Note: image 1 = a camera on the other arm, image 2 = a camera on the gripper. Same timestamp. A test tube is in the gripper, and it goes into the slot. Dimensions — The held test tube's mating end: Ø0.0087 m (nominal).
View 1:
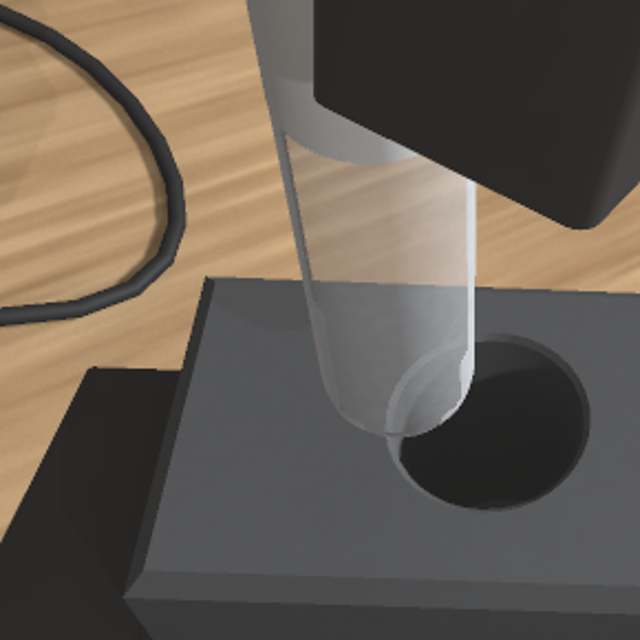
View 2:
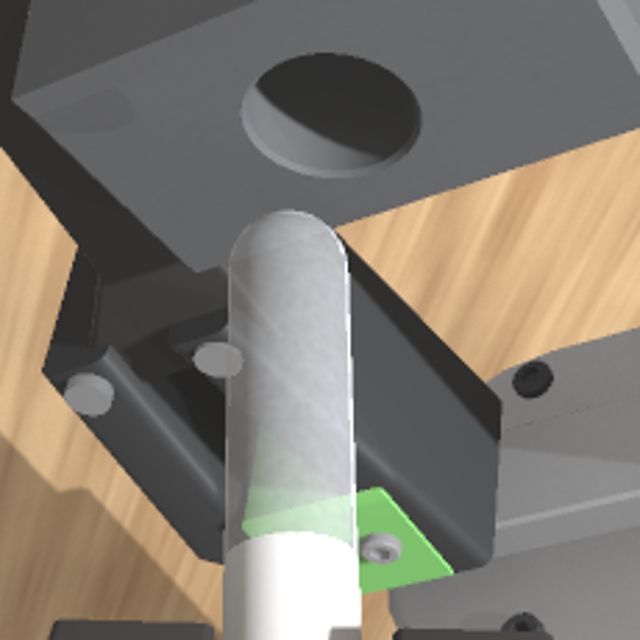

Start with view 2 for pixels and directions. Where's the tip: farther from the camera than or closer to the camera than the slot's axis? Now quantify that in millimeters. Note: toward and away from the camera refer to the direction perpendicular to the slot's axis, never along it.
4.6 mm farther

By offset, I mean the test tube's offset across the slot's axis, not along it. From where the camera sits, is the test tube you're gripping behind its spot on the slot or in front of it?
Behind

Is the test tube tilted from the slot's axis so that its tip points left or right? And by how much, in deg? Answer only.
4° left

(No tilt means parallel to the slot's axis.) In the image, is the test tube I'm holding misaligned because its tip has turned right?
No
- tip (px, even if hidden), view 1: (401, 396)
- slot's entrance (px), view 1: (488, 418)
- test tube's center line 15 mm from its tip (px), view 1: (388, 257)
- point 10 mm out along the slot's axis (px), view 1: (481, 336)
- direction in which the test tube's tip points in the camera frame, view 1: [-0.10, 0.56, 0.83]
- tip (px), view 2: (288, 224)
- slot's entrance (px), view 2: (331, 118)
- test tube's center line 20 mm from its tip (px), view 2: (290, 455)
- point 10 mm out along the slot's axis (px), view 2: (325, 224)
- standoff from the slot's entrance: 6.6 mm
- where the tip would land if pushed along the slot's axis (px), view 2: (293, 157)
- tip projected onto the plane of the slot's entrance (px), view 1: (411, 447)

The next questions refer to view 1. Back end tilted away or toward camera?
toward
